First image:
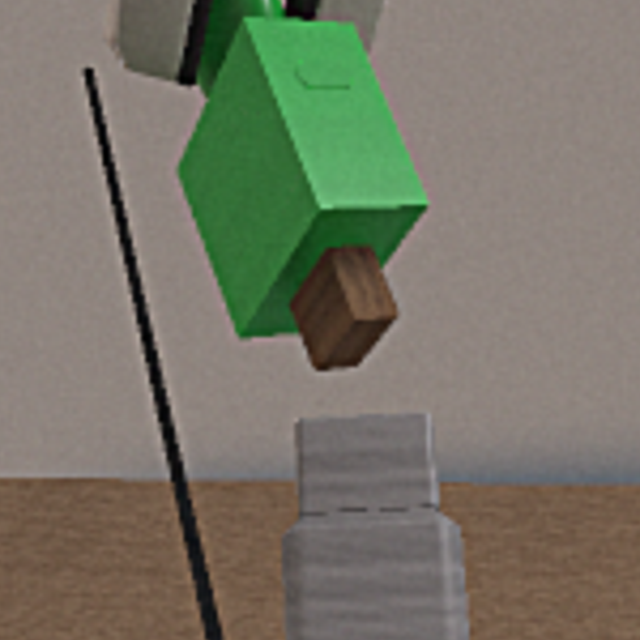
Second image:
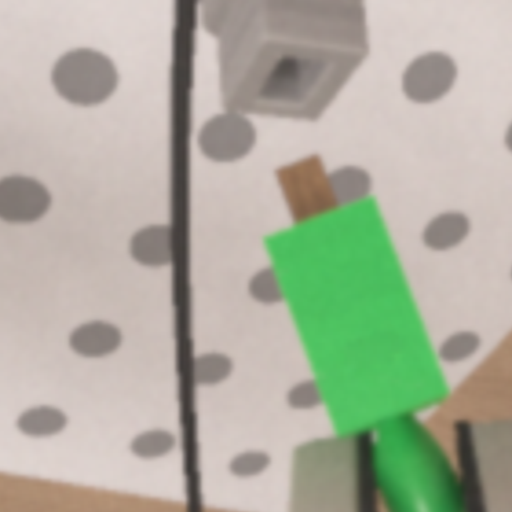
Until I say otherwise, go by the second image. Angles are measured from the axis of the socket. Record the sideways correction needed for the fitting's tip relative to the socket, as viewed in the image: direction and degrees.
Right, 16°
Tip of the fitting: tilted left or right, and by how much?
Left by 16°
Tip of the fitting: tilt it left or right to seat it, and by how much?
Right by 16°
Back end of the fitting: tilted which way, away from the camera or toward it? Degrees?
Away from the camera, 6°
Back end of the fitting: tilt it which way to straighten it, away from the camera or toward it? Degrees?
Toward the camera, 6°
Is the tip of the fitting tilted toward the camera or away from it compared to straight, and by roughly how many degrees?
Toward the camera, 6°
